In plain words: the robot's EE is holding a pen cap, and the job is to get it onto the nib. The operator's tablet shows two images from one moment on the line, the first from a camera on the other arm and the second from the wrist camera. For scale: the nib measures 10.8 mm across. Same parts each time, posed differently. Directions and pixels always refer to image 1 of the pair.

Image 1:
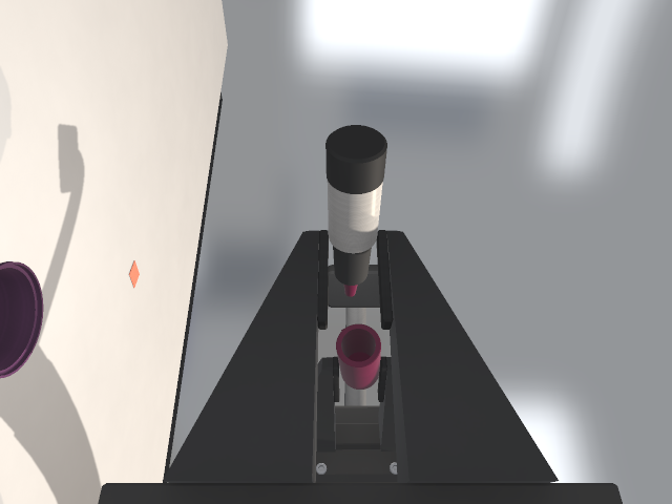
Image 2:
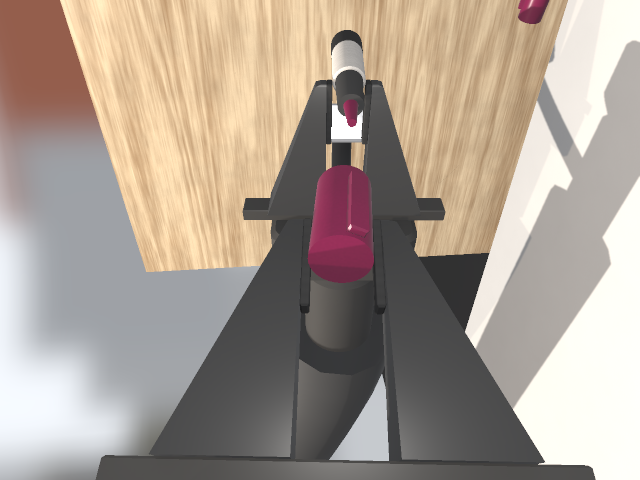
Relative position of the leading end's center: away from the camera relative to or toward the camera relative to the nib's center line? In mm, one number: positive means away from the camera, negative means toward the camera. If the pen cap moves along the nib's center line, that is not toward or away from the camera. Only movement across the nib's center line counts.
-1.0
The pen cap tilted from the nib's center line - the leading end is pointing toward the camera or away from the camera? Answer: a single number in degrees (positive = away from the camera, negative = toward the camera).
-10
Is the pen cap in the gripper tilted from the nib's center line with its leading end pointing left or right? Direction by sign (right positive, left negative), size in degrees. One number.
-3
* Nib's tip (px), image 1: (350, 292)
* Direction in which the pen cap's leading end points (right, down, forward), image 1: [-0.06, -0.51, -0.86]
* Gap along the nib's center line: 31.0 mm

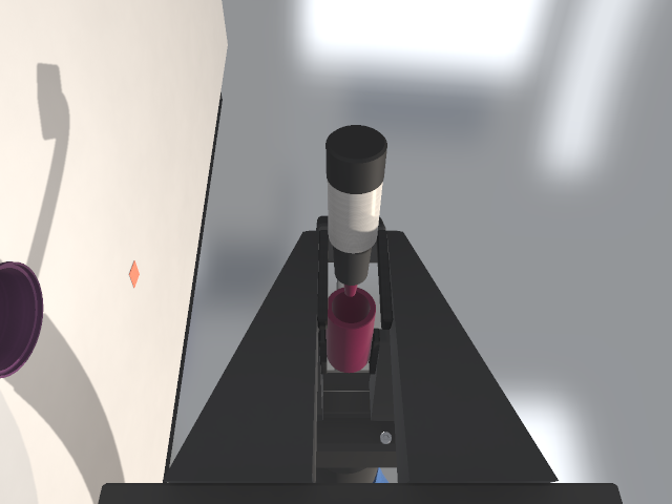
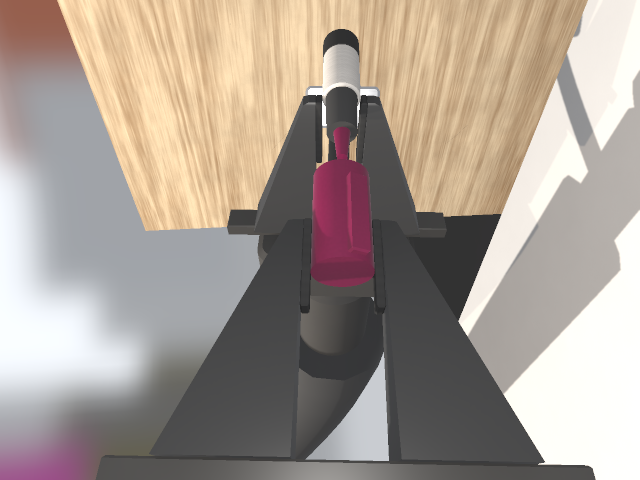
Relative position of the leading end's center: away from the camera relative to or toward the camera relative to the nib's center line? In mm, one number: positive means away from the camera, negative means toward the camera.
-0.2
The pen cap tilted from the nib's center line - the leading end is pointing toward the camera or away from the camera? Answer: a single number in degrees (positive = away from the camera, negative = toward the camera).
0
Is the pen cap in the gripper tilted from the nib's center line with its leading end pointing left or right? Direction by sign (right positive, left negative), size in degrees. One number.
0
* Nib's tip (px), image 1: (350, 292)
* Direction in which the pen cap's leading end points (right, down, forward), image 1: [0.00, -0.64, -0.77]
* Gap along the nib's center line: 7.6 mm

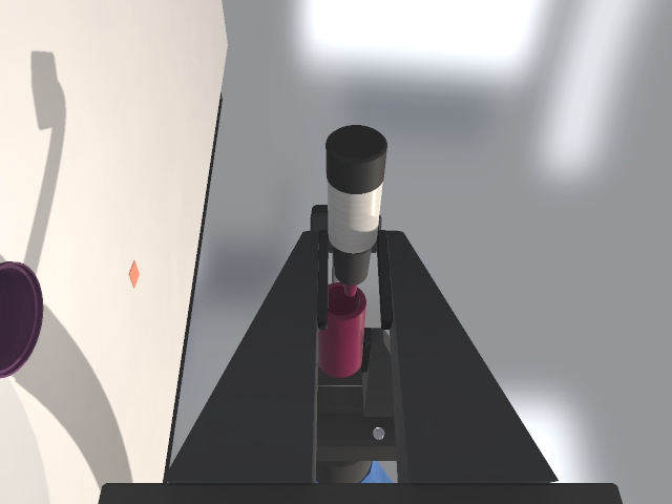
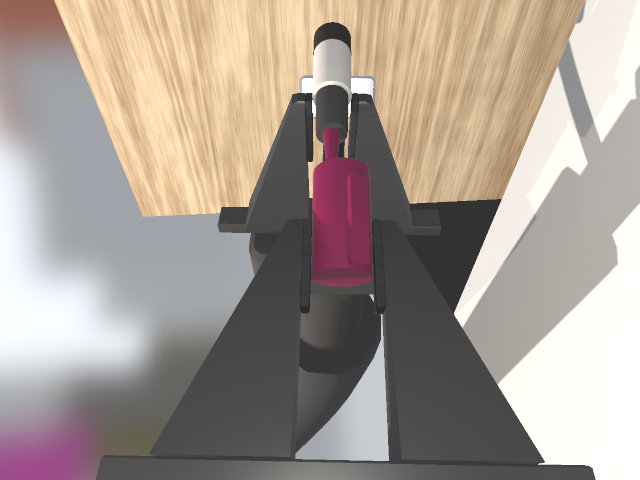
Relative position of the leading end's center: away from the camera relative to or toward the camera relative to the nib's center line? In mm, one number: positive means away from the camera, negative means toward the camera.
0.0
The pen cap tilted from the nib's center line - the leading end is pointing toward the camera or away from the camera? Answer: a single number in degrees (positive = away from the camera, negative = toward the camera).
7
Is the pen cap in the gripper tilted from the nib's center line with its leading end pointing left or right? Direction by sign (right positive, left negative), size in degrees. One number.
0
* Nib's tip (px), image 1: (350, 292)
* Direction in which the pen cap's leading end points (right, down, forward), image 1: [0.00, -0.74, -0.68]
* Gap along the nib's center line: 4.5 mm
